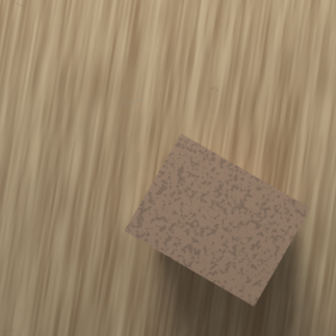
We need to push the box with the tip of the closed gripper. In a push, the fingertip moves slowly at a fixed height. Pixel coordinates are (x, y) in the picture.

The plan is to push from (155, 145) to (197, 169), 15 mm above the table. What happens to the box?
It slides, and turns clockwise by about 5° (seen from above).
